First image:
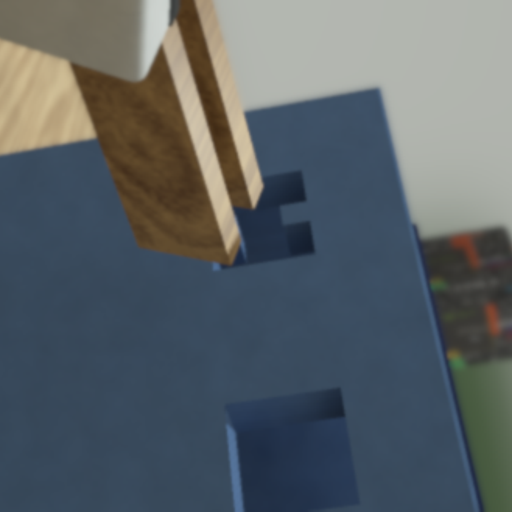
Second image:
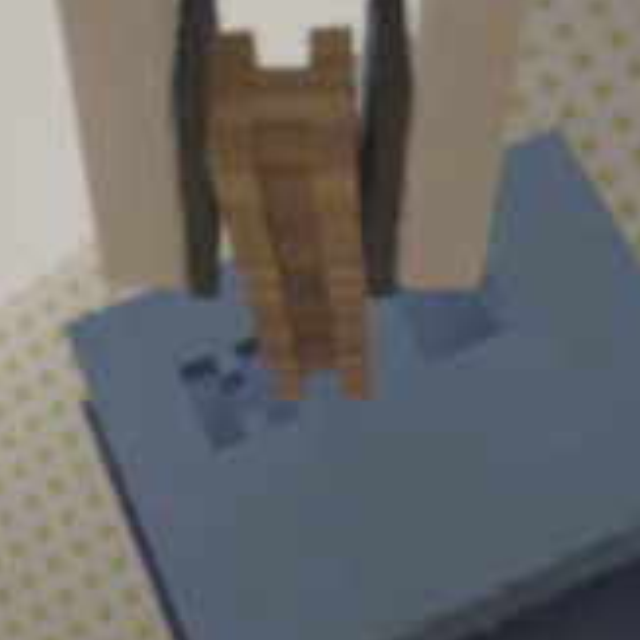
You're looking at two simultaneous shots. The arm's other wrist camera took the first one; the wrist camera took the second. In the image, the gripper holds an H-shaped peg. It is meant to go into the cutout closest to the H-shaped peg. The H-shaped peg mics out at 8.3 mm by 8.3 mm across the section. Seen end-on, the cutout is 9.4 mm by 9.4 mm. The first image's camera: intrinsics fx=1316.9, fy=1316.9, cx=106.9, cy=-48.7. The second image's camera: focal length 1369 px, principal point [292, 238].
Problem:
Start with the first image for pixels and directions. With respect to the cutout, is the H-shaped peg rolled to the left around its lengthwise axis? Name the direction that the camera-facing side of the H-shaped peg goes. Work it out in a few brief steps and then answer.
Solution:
Across its tip, its midline runs from [156, 208] to [247, 224]
Matched to the cutout, that would run from [152, 224] to [249, 208]
So it's rolled about 24° to the left
=> yes

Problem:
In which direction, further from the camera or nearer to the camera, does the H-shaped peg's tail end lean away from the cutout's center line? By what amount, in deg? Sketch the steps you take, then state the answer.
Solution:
Tip at [201, 216]
10 mm back along its center line: [175, 137]
If it were straight, that would be at [176, 145]
The difference has a component of 7.7 px further from the camera
At about 9.95 px/mm, that's 7.7 / 9.95 = 0.8 mm
Its tail end leans asin(0.8 / 10) = 5° that way, so its tip points nearer to the camera
=> further, 5°

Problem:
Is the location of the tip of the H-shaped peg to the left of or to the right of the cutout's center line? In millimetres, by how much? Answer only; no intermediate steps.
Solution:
left, 4.8 mm

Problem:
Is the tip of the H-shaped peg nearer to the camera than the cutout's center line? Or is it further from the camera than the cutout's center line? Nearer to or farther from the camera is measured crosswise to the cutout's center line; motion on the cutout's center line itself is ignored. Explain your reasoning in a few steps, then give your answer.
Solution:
The first image: tip at [201, 216], cutout at [258, 219]
The second image: tip at [324, 354], cutout at [240, 391]
Let g be the gap along the axis, d the offset away from the first image's camera, and s the offset to the right in the first image
s ≈ -4.8 mm
In the first image it looks 1.5 mm out along the axis: 0.57 g + 0.82 d + 0.03 s = 1.5
In the second image it looks 7.7 mm across the axis (right is positive): -0.9 d - 0.44 s = 7.7
Solving: g = 11.8 mm, d = -6.2 mm
=> nearer
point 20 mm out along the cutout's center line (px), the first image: [218, 83]
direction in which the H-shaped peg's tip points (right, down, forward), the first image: [0.25, 0.75, 0.61]
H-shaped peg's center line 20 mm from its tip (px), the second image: [310, 269]
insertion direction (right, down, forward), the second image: [0.00, 0.43, 0.90]
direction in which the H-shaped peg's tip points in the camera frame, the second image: [0.07, 0.39, 0.92]
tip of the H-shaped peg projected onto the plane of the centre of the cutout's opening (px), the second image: [321, 397]
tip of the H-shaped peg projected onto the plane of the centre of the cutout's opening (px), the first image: [226, 290]
